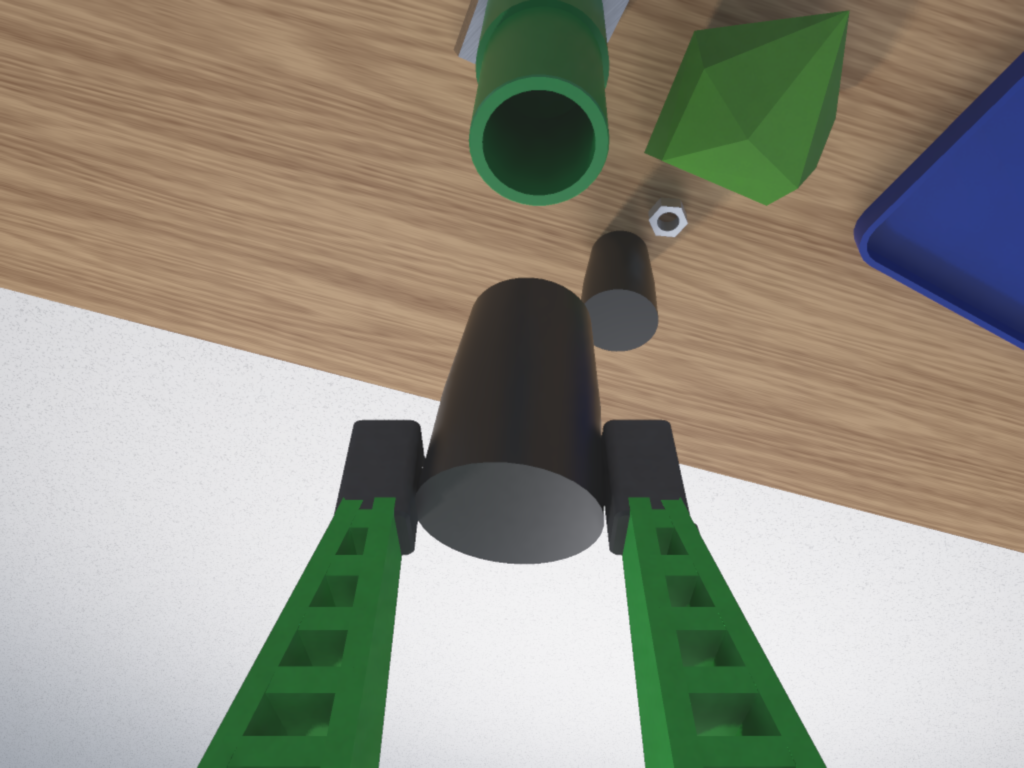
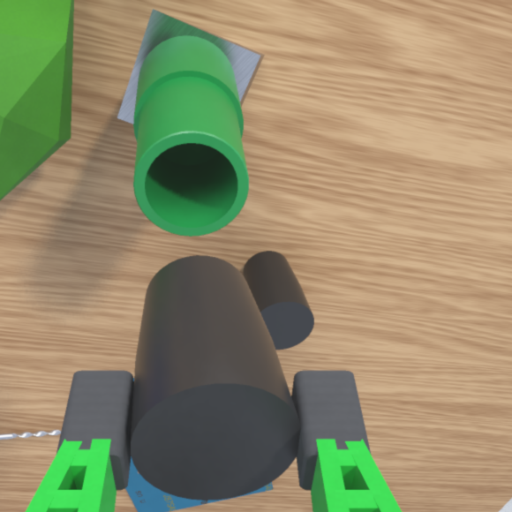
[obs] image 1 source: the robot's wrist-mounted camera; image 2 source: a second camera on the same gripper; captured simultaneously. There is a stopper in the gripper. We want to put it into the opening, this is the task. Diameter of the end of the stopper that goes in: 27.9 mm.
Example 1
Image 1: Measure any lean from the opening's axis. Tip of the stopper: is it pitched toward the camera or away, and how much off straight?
Toward, 2°

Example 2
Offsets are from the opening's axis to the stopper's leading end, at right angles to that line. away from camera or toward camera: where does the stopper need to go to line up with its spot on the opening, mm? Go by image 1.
toward camera, 4.8 mm

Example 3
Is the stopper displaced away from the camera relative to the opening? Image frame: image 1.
Yes

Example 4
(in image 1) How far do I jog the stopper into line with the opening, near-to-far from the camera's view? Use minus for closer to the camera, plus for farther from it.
-4.8 mm

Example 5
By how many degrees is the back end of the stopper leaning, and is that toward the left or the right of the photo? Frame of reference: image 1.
3°, toward the left.

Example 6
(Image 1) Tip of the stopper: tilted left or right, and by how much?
Right by 3°

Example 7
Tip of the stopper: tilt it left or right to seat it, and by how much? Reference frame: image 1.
Left by 3°
